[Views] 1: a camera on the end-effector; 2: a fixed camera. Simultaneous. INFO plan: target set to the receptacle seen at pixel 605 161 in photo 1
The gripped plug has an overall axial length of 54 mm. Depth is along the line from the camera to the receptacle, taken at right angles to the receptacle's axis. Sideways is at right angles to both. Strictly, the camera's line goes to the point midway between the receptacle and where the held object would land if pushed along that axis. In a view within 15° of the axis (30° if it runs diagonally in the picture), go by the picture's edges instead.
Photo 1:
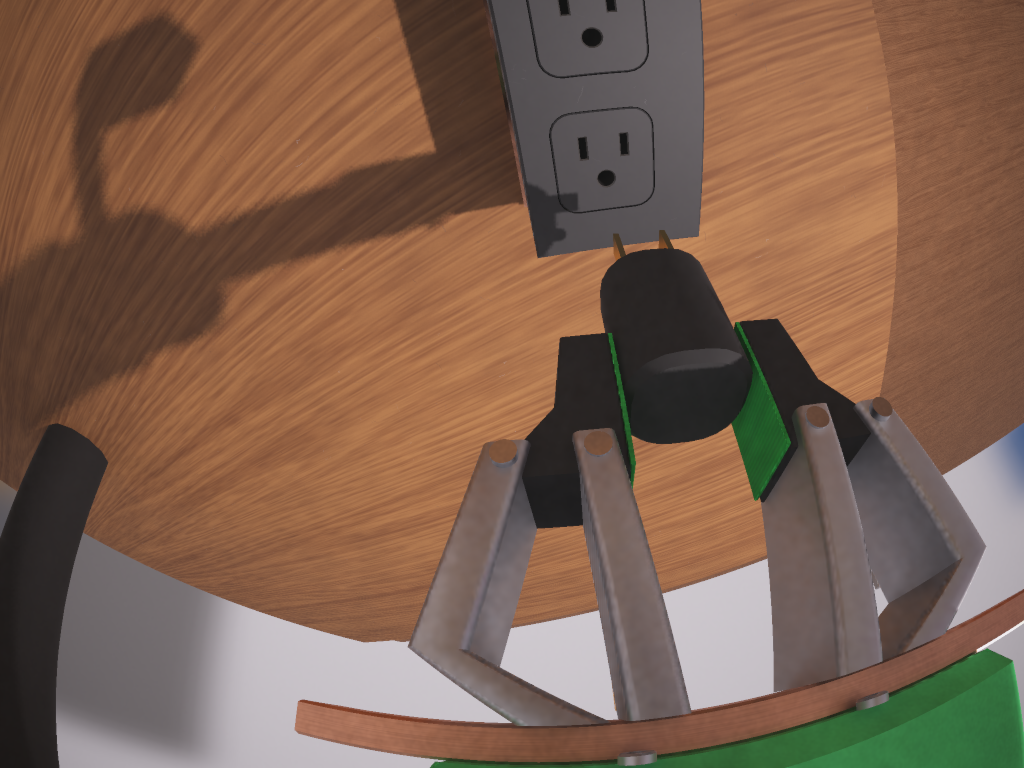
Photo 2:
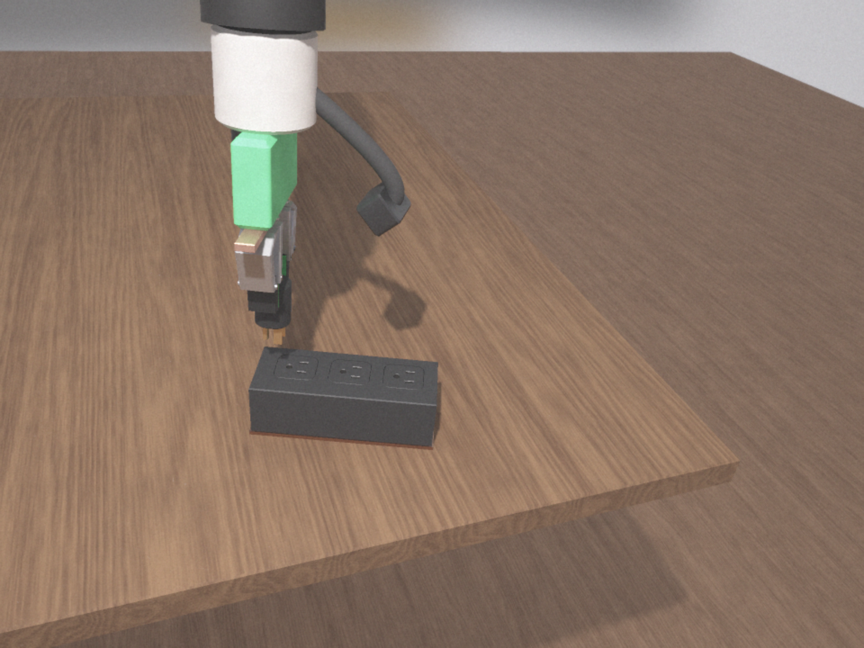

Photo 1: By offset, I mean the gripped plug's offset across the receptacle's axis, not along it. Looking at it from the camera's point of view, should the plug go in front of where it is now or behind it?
front
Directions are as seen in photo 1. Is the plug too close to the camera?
No.
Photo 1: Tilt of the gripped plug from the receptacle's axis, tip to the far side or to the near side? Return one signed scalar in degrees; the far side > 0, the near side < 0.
2.4
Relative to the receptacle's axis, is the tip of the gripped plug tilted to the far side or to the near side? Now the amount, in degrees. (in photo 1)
2.4 deg to the far side
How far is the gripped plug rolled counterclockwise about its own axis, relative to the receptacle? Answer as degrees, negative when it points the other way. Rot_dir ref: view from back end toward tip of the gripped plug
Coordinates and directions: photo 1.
-0.8
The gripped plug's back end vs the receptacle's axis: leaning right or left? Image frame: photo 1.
Left
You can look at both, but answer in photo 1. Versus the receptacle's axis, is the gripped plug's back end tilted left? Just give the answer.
Yes
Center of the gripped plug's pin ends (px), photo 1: [638, 256]
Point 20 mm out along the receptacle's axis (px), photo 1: [621, 187]
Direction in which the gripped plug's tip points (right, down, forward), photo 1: [0.02, -0.74, 0.67]
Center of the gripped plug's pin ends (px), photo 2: [273, 339]
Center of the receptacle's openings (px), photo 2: [296, 367]
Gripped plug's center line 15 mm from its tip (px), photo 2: [273, 323]
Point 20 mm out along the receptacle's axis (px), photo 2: [296, 347]
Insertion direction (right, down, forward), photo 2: [-0.09, 0.82, 0.56]
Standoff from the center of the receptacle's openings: 28.0 mm
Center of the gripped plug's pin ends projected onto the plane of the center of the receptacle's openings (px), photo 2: [274, 366]
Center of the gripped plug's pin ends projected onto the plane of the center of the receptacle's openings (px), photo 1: [614, 211]
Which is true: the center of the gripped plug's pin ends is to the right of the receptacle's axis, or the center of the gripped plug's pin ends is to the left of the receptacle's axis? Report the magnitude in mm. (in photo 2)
18.2 mm left
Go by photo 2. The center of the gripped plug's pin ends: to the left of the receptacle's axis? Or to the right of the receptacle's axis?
Left
